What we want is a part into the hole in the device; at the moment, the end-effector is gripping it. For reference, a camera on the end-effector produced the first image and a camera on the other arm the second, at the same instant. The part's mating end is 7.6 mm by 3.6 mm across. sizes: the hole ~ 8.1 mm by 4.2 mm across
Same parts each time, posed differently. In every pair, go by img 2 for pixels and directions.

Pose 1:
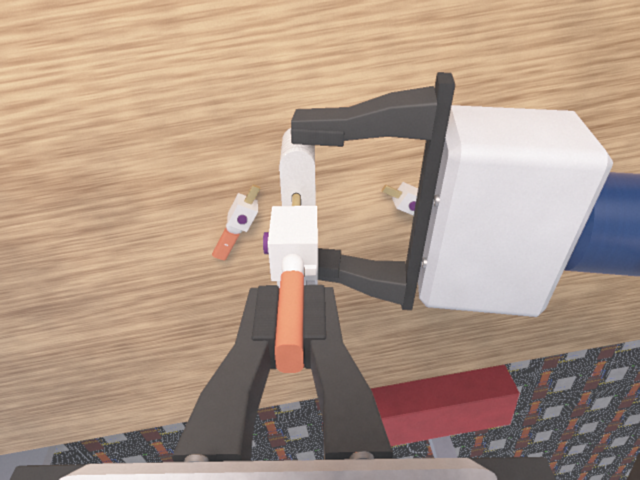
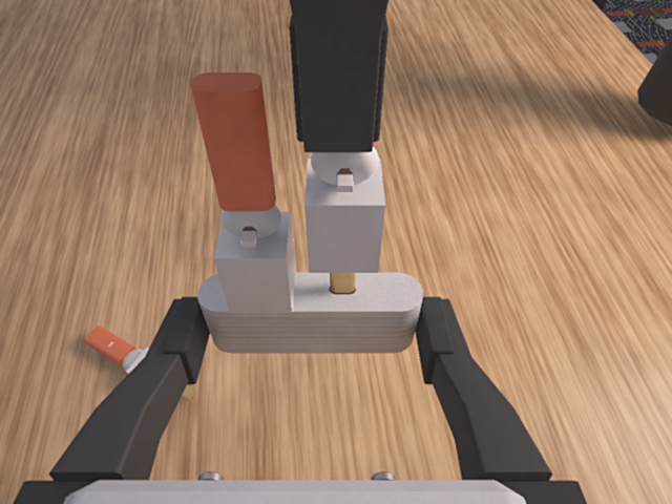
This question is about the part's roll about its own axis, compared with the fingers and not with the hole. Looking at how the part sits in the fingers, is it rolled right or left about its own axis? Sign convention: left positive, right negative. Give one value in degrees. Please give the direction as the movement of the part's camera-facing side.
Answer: 0
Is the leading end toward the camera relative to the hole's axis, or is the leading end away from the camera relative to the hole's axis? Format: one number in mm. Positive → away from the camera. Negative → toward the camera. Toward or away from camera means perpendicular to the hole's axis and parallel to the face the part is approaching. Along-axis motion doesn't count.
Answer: 0.0
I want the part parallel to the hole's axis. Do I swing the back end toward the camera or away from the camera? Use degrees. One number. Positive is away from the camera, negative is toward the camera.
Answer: 0
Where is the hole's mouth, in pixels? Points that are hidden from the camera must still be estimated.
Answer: (342, 288)
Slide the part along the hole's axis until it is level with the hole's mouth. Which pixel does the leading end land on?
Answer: (342, 288)
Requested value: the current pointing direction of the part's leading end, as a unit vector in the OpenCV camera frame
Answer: [0.00, 0.68, 0.73]

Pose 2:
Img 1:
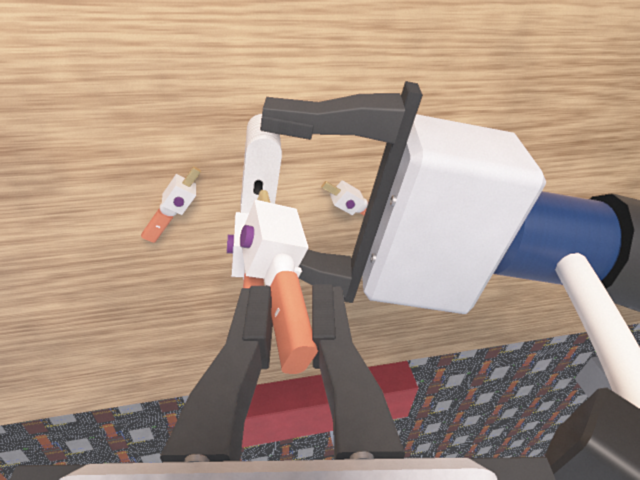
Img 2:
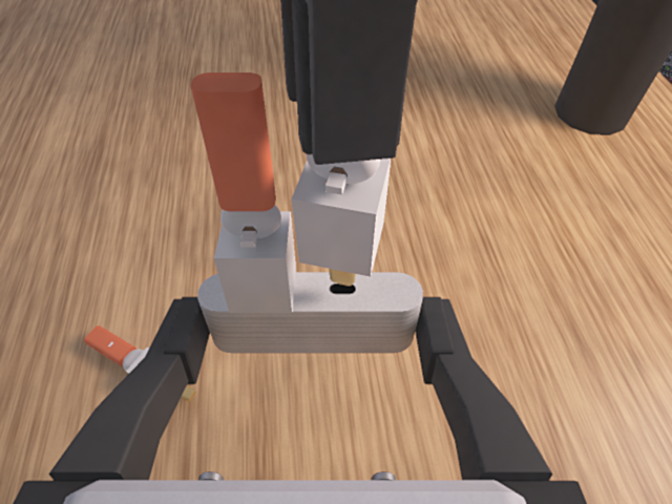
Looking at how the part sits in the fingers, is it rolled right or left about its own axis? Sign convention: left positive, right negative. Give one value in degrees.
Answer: 25
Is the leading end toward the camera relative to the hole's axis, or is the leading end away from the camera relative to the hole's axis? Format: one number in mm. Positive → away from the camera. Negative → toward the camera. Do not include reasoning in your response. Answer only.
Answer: -1.7
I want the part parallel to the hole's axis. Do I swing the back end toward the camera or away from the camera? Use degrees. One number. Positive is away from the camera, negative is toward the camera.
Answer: 7
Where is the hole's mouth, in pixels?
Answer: (342, 288)
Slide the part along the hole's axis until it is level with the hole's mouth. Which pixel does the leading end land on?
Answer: (342, 293)
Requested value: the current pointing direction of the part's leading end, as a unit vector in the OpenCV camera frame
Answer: [0.01, 0.59, 0.81]
